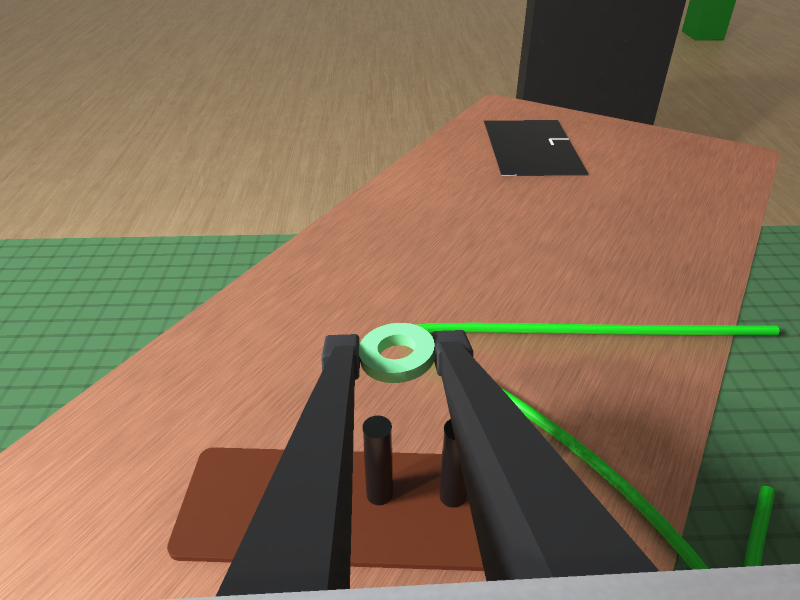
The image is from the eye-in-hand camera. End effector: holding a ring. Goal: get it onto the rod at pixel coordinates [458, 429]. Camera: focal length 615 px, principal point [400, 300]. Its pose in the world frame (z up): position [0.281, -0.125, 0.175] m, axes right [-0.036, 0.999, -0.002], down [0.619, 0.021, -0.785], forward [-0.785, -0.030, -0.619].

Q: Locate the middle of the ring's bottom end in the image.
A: [397, 357]
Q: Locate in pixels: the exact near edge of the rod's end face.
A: [458, 440]
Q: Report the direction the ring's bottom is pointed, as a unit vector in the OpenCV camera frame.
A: [0.09, 0.80, 0.59]
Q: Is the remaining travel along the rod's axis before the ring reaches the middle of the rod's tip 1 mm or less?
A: No
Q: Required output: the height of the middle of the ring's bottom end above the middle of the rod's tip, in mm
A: 18.7 mm
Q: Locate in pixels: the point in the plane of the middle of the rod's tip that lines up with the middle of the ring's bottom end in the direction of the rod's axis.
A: [398, 402]
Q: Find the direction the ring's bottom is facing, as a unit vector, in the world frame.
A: [0.03, 0.09, -1.00]
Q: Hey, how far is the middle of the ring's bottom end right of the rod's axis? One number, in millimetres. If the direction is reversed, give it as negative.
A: -18.2
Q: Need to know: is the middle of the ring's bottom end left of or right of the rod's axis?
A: Left
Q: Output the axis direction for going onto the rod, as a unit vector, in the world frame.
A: [0.00, 0.00, -1.00]
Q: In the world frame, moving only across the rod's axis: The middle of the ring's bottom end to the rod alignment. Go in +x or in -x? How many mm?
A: +x, 9.6 mm
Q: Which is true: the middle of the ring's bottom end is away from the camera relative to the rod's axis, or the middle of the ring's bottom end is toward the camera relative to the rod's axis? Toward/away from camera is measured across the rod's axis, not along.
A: Away
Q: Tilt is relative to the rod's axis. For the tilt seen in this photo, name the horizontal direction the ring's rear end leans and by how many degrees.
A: Left, 5°
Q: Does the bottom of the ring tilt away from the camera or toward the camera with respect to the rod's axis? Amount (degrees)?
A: Toward, 2 degrees
